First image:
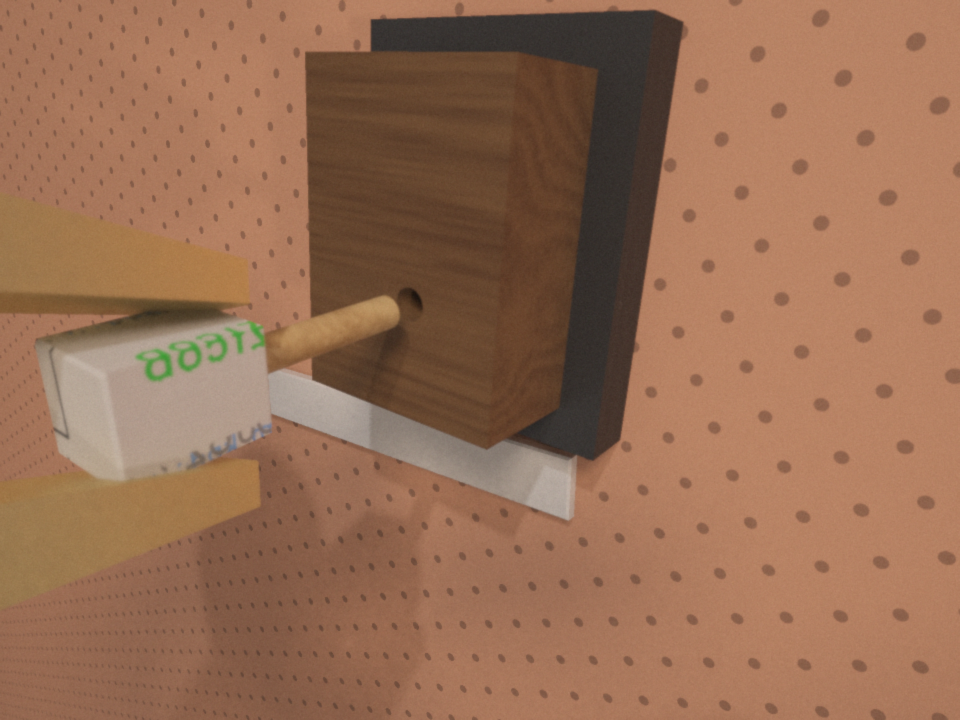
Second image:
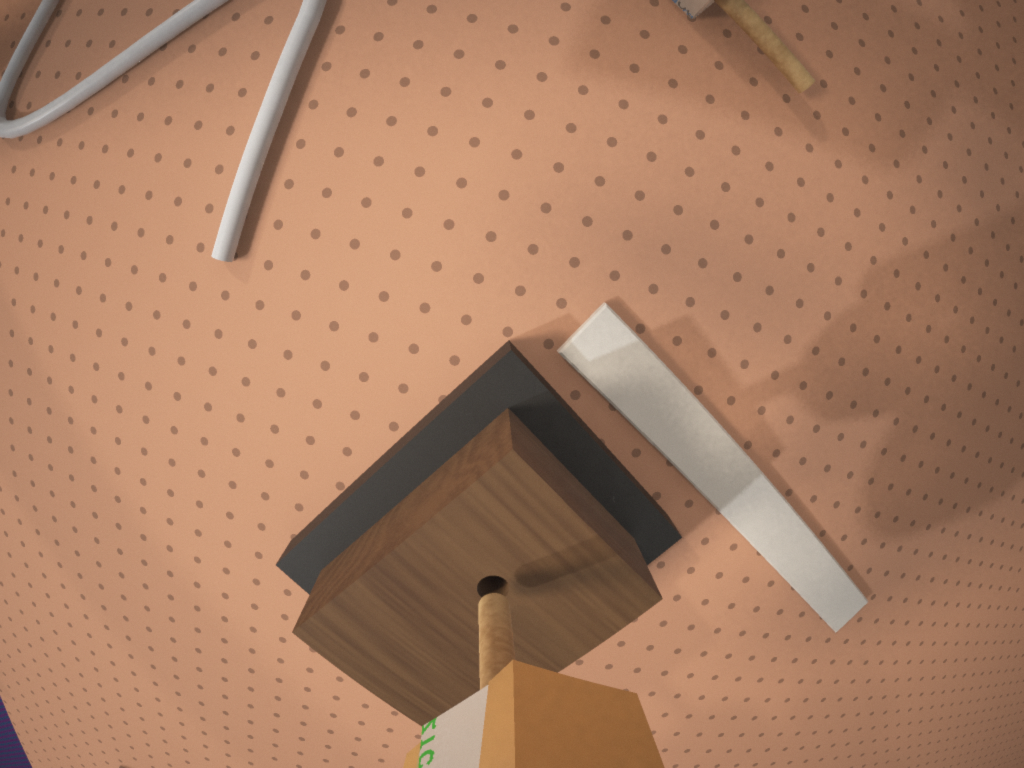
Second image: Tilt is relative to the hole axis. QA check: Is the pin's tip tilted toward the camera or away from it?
The tip is tilted 3° away from the camera.

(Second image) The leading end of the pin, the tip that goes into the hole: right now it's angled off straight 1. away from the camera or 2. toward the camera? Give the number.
1

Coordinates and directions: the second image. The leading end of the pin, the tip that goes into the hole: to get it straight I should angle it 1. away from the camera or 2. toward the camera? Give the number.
2
